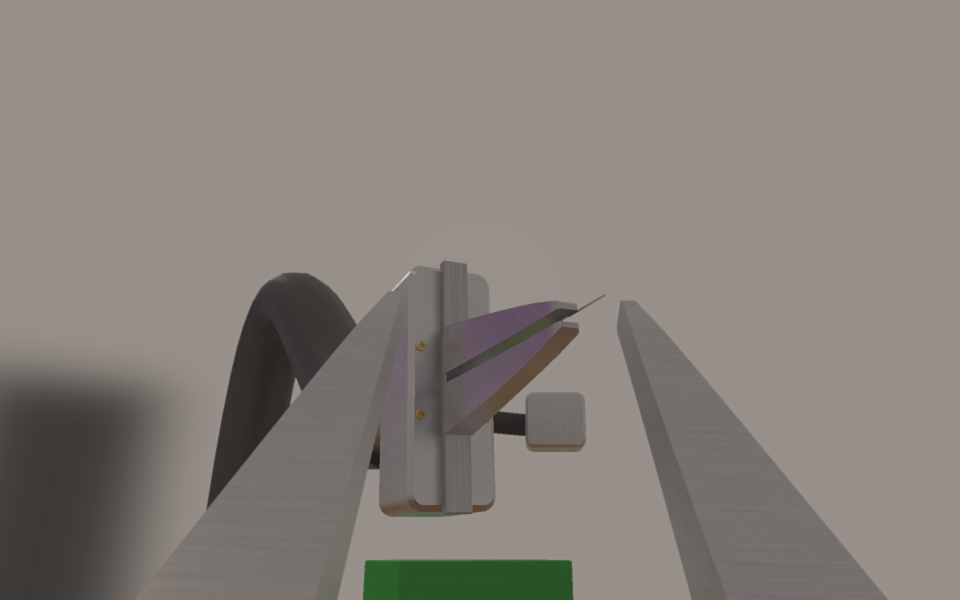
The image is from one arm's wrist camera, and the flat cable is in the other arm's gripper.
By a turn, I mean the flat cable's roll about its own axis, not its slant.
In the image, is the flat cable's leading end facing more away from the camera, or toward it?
toward
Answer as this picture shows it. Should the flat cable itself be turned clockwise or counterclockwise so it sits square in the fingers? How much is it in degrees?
clockwise, 32°
